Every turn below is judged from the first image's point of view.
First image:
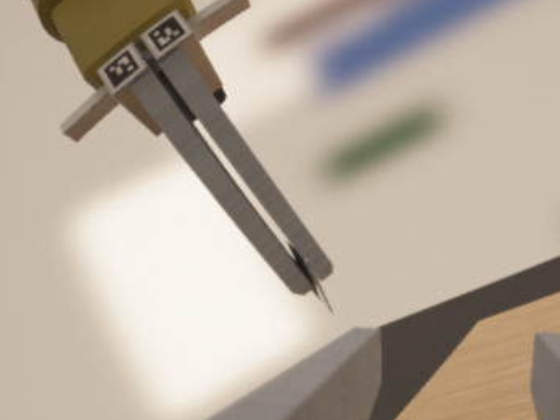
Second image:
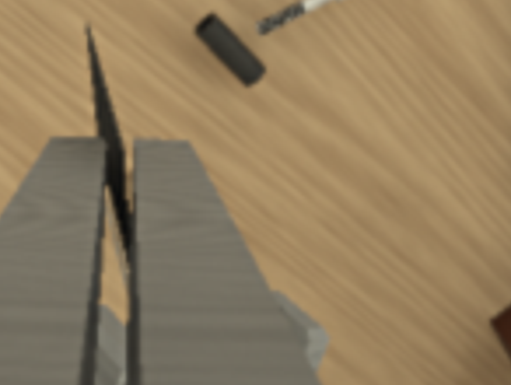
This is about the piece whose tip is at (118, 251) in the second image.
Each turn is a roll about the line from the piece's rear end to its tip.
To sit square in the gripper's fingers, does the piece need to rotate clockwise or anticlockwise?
Anticlockwise
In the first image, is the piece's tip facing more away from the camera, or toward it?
Toward
